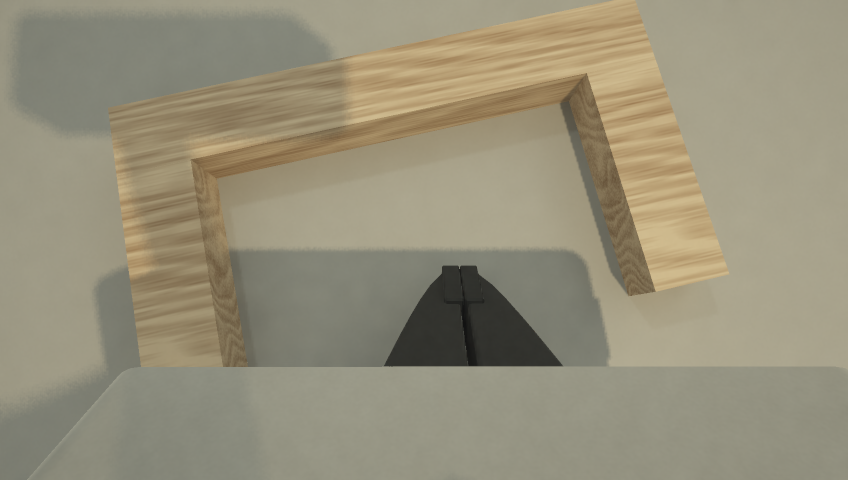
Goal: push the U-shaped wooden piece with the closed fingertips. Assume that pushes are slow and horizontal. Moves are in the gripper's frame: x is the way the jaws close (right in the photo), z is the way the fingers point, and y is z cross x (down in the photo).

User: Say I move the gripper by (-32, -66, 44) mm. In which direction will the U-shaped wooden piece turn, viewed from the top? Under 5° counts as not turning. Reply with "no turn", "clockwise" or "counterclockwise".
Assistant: no turn

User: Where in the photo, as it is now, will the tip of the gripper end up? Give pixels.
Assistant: (355, 41)

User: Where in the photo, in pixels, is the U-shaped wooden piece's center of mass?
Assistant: (400, 155)

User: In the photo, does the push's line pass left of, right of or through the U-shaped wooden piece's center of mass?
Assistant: Through it

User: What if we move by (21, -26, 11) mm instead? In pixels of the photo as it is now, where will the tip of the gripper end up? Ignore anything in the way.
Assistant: (533, 194)

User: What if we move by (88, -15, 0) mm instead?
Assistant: (779, 245)

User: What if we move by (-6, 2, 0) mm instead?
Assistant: (438, 298)

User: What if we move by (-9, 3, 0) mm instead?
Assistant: (427, 300)

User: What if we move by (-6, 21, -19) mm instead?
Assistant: (437, 395)
